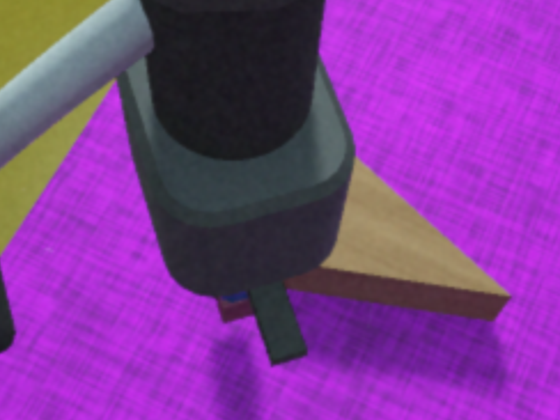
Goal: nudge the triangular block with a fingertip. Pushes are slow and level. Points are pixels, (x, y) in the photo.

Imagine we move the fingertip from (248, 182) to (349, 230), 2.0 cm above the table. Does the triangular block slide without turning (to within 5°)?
Yes
